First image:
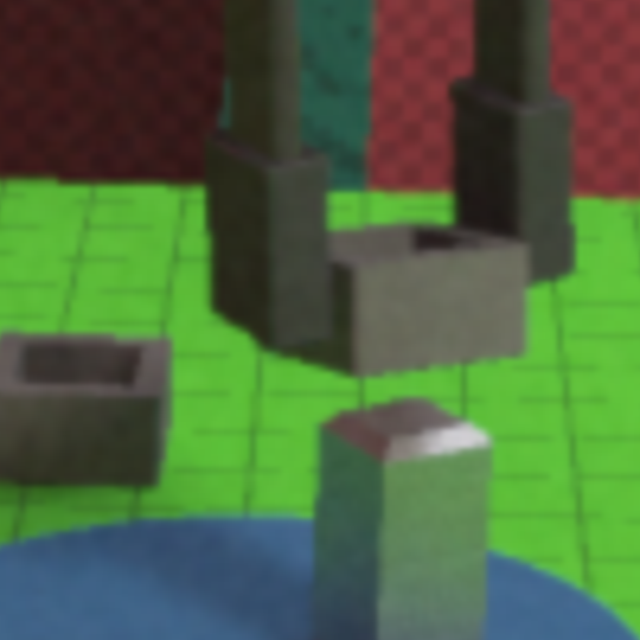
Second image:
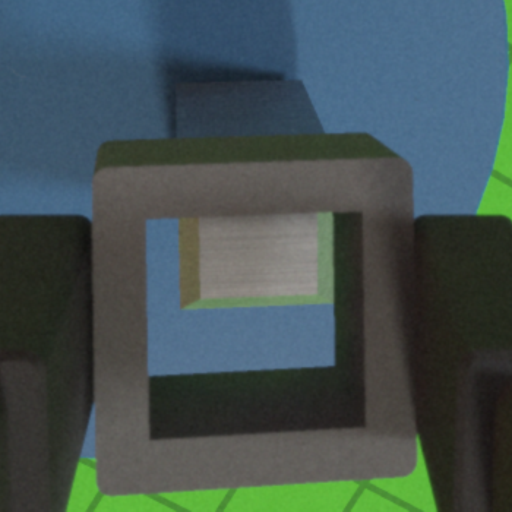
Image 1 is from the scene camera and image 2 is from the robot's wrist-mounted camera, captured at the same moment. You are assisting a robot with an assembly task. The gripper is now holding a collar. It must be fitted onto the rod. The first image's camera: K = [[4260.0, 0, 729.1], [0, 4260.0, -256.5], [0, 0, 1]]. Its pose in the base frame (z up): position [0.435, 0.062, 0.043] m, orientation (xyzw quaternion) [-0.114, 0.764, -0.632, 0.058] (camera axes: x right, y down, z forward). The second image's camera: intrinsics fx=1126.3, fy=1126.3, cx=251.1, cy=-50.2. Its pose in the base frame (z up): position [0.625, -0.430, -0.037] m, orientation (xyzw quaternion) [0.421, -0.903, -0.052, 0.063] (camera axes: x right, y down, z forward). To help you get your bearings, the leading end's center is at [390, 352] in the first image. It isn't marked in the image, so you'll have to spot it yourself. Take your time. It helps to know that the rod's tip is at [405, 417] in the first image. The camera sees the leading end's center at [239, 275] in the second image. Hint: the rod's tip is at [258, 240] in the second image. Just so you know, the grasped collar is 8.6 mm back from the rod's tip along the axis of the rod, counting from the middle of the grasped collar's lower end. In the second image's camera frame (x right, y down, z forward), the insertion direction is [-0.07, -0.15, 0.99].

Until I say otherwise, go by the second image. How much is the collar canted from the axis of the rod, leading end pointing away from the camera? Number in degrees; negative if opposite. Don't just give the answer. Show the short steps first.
If it were straight, the collar would be seen about 25° from end-on
It's seen about 17° from end-on
Its rear end leans 25 - 17 = 8° closer to the camera, so its leading end points farther from the camera
Final answer: 8
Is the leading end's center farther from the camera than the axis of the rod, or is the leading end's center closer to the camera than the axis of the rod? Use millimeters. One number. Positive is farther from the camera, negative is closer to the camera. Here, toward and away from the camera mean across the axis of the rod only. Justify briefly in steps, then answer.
The second image: leading end at [239, 275], rod at [258, 240]
The first image: leading end at [390, 352], rod at [405, 417]
Let g be the gap along the axis, d the offset away from the second image's camera, and s the offset to the right in the second image
s ≈ -2.2 mm
In the second image it looks 2.7 mm out along the axis: 0.4 g + 0.92 d + 0.02 s = 2.7
In the first image it looks 7.8 mm out along the axis: 0.94 g - 0.26 d + 0.23 s = 7.8
Solving: g = 8.6 mm, d = -0.8 mm
Final answer: -0.8
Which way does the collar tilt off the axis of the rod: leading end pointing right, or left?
left
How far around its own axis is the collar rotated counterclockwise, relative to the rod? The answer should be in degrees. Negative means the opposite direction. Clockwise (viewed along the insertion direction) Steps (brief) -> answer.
Across its leading end, its midline runs from [98, 282] to [377, 269]
Matched to the rod, that would run from [98, 283] to [377, 268]
So it's rolled about 1° clockwise
Final answer: -1
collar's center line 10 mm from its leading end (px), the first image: [389, 270]
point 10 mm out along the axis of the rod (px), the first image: [409, 339]
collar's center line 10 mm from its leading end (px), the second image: [252, 310]
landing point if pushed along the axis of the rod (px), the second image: [234, 237]
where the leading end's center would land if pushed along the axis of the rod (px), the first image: [387, 419]
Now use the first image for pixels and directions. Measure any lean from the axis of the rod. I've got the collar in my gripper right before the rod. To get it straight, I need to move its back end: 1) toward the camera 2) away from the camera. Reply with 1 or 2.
1
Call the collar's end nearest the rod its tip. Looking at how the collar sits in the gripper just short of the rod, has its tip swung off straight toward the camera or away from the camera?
Its tip has swung 9° toward the camera.
